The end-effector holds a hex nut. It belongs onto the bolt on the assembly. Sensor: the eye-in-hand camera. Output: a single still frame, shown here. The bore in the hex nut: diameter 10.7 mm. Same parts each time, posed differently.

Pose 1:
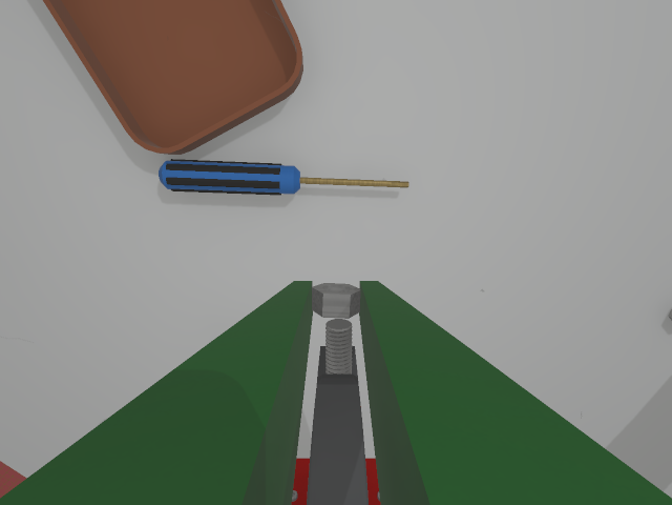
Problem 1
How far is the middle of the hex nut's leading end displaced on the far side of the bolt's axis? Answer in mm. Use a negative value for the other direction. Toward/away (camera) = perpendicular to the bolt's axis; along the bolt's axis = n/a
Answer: 1.3
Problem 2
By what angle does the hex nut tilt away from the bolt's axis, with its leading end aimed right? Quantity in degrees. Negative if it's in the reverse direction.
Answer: -2.9
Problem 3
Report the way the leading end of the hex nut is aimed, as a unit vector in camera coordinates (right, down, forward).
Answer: [-0.05, 0.99, 0.14]

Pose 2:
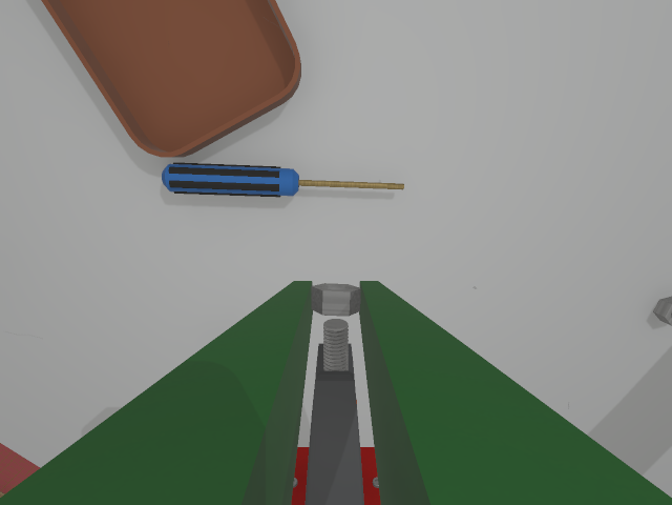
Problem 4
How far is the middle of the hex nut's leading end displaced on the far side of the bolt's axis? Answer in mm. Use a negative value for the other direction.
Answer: -6.0
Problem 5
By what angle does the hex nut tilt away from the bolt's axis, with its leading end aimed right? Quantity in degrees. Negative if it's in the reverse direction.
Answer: -2.6
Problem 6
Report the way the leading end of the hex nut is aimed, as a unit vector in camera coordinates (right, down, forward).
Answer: [-0.04, 1.00, 0.07]

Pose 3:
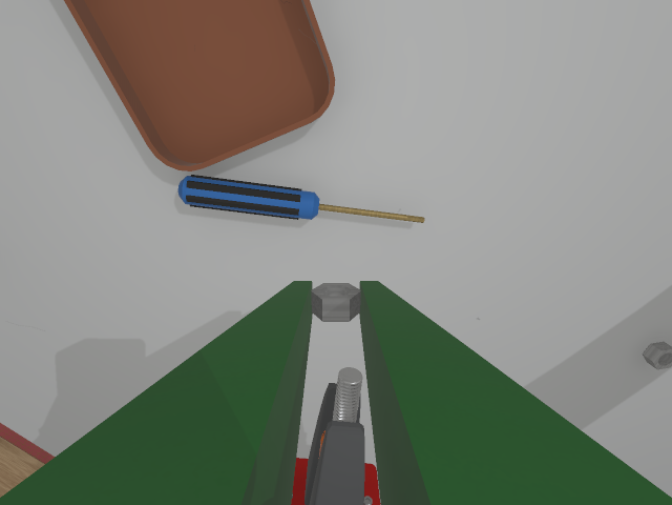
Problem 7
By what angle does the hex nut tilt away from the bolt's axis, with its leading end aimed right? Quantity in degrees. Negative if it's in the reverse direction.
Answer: 6.1
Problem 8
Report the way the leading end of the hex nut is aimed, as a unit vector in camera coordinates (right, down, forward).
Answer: [0.00, 0.96, 0.27]

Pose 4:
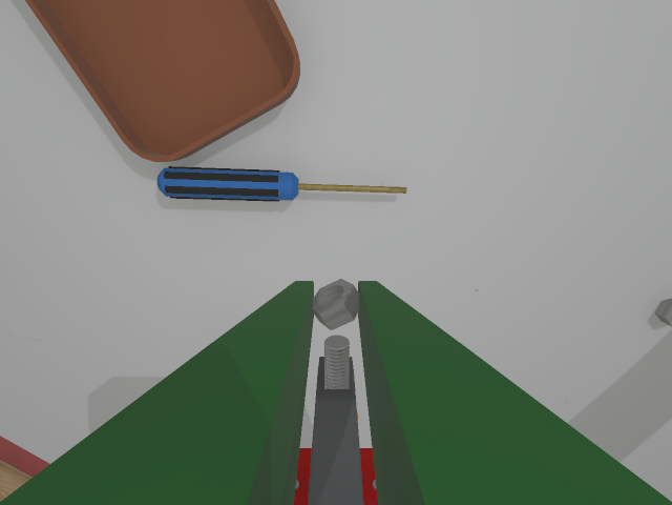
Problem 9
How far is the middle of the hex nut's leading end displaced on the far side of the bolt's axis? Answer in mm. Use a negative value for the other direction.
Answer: -0.7
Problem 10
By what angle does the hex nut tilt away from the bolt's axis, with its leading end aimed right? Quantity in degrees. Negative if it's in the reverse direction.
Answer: 27.8
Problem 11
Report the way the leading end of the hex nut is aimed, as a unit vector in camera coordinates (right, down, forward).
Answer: [0.47, 0.78, 0.41]

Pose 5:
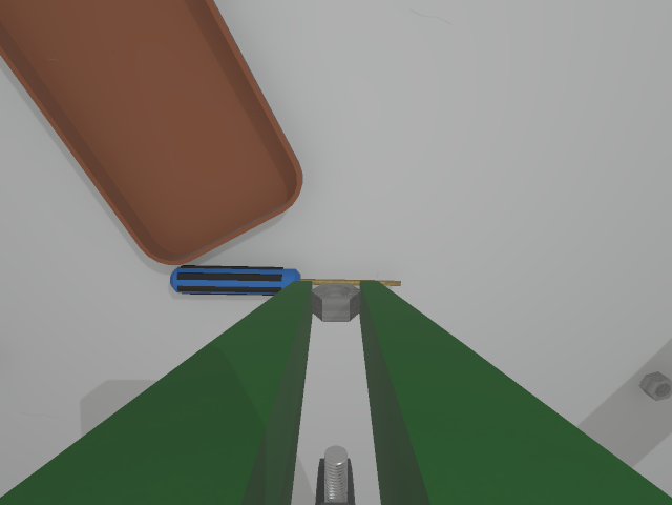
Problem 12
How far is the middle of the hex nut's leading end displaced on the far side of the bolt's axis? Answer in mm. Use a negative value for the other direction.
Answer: 0.0
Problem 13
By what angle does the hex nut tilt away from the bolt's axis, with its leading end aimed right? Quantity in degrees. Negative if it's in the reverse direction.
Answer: 0.0
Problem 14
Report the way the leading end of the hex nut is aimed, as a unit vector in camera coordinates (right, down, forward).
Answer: [0.00, 0.96, 0.27]

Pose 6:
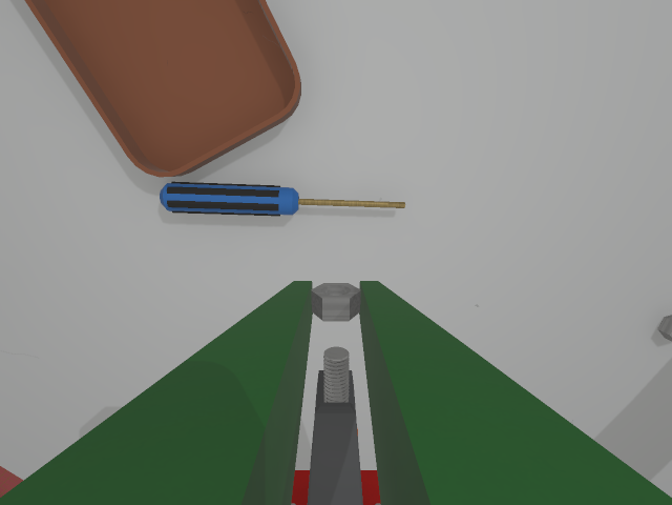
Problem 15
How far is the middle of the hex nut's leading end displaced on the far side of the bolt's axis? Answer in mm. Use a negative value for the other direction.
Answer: -0.1
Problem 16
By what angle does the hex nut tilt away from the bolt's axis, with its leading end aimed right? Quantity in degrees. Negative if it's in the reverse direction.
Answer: -0.1
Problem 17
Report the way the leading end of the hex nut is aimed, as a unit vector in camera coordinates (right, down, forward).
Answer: [0.00, 0.97, 0.24]

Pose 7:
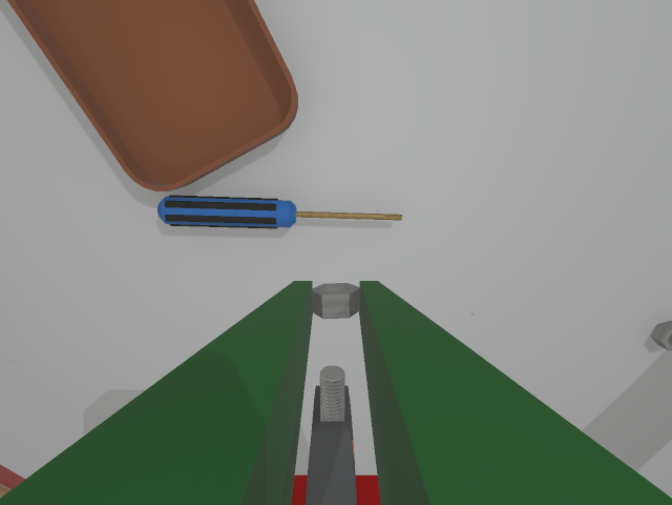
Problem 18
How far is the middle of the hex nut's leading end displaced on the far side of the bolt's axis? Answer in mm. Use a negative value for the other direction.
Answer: -0.5
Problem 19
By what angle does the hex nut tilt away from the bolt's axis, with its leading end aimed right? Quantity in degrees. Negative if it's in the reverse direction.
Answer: 2.4
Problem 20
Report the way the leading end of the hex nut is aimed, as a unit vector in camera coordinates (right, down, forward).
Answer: [0.04, 0.99, 0.16]

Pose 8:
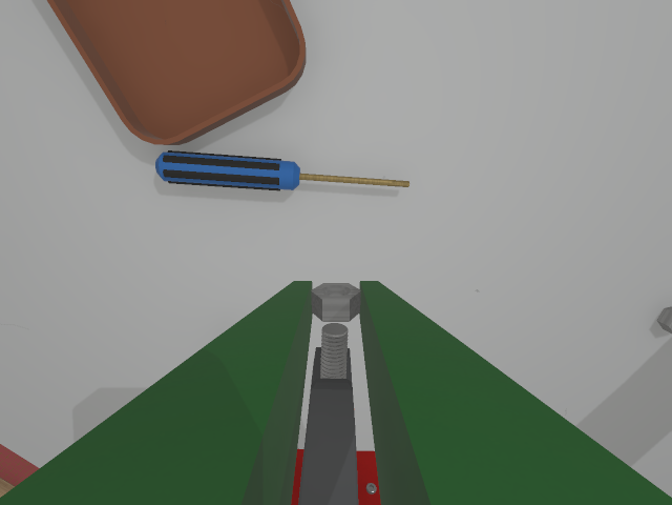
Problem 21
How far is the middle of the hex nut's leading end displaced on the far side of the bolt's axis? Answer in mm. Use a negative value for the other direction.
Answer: 1.5
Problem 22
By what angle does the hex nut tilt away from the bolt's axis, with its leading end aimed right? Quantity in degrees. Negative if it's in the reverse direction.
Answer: 1.9
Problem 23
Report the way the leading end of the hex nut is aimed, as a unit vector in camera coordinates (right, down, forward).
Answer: [0.00, 0.96, 0.27]
